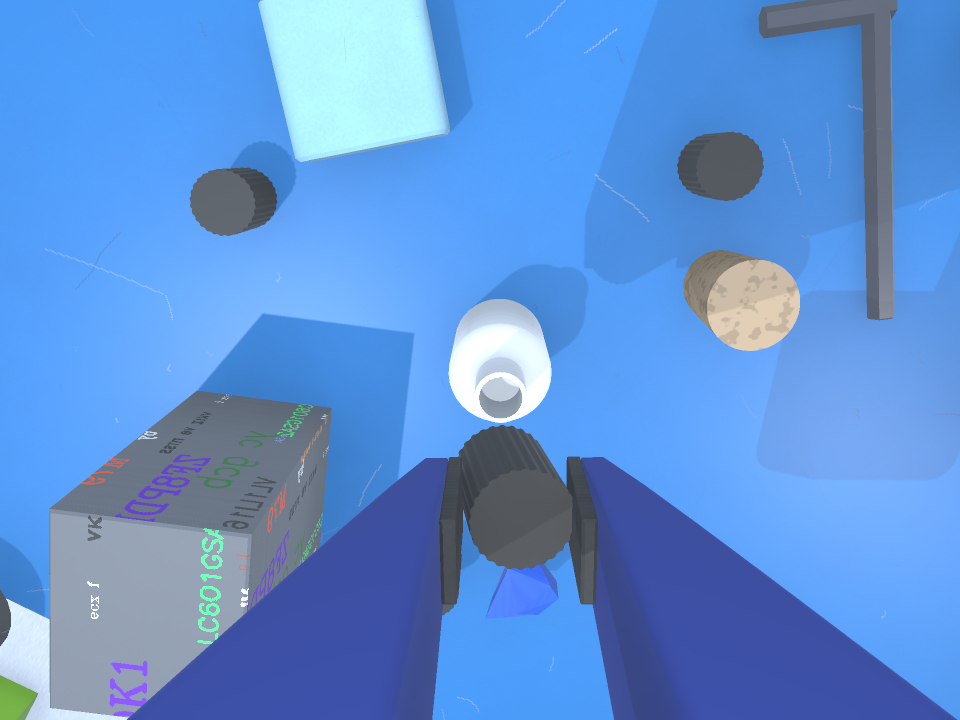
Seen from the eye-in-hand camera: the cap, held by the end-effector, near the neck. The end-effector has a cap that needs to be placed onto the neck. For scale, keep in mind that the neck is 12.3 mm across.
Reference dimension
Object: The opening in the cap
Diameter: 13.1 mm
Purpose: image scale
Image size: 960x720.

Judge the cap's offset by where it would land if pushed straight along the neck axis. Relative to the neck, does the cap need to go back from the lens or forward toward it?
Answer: Forward toward the lens, 1.7 mm.

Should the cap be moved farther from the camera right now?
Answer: No

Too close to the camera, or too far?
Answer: Too far.

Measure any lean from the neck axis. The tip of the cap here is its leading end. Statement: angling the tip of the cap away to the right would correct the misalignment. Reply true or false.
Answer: true

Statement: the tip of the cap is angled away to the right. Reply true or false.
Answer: false
